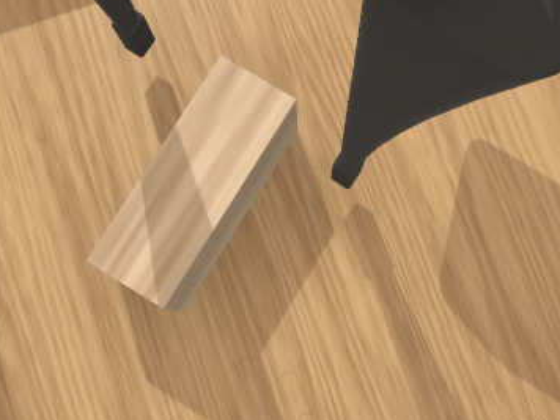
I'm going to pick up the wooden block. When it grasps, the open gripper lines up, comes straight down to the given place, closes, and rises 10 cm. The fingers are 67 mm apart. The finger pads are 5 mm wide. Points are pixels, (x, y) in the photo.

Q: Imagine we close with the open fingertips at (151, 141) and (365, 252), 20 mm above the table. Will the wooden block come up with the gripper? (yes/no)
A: yes
